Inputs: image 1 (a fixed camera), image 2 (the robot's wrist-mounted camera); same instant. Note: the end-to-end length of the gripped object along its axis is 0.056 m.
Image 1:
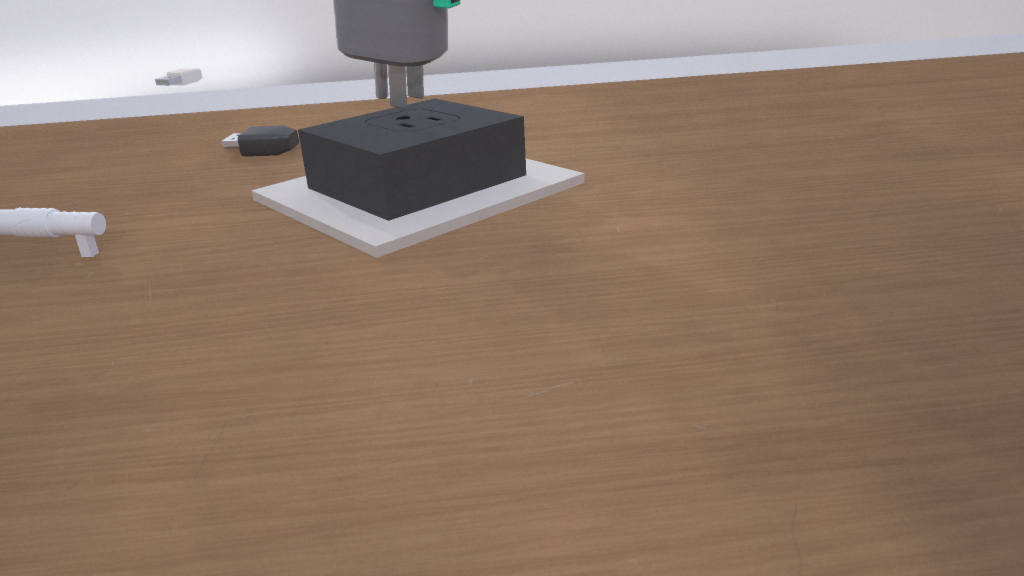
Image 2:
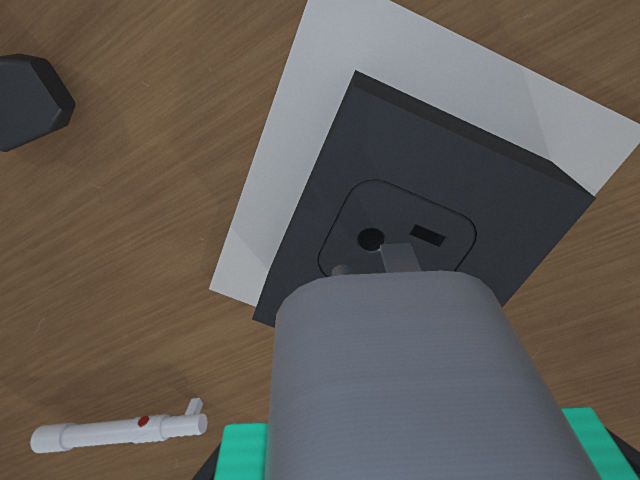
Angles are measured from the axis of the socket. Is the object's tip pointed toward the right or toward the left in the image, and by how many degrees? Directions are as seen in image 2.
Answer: Toward the left, 6.7°

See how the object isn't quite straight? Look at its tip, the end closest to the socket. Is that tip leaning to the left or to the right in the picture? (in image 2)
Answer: Left

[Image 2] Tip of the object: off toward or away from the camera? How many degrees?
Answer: Toward, 5.1°

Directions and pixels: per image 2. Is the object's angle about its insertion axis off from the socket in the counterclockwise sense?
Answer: Yes.

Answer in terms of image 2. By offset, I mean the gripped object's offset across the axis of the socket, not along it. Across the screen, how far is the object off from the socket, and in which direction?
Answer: 5.9 mm to the left
